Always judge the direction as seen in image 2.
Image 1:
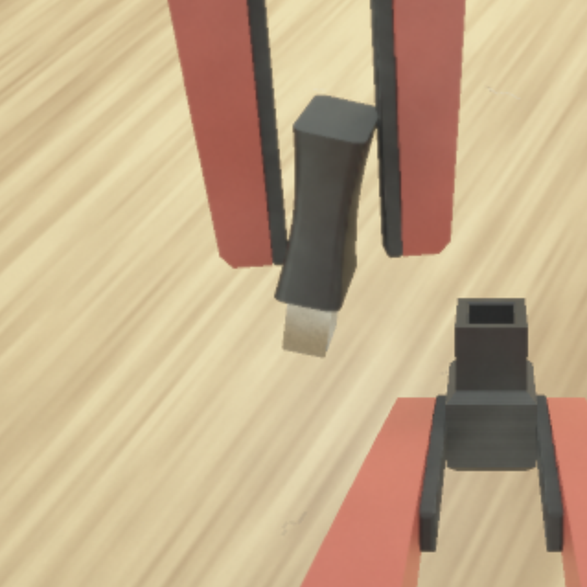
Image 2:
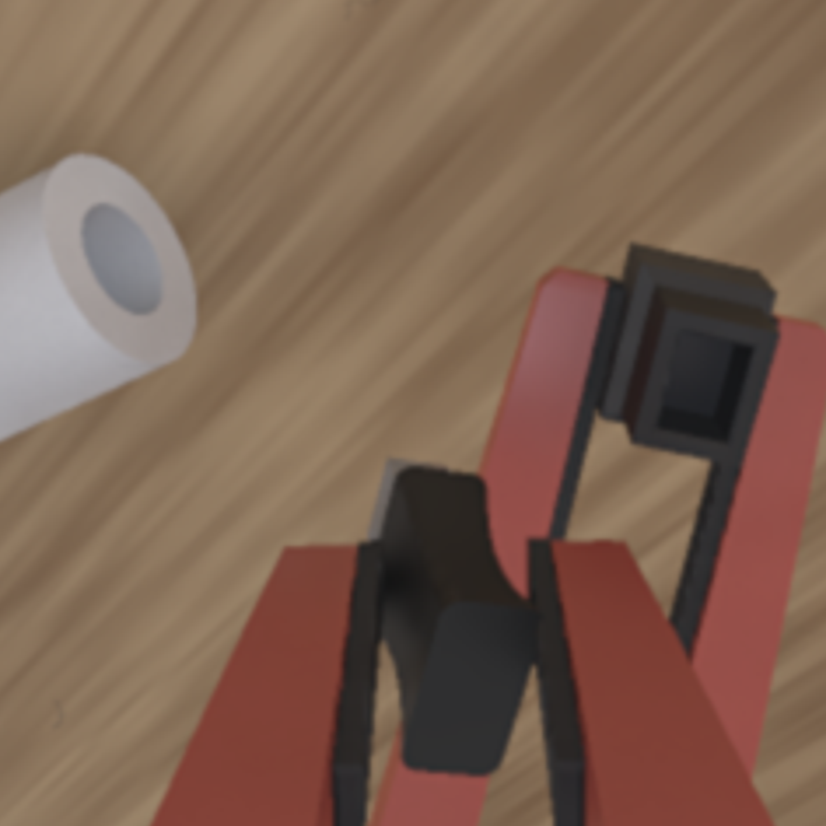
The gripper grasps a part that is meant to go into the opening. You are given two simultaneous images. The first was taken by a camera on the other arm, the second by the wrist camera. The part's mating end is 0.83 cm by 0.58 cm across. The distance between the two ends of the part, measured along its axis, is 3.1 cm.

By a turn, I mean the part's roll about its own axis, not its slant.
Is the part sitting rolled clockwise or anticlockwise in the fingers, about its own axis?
clockwise

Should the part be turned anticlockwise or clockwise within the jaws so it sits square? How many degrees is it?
anticlockwise, 15°
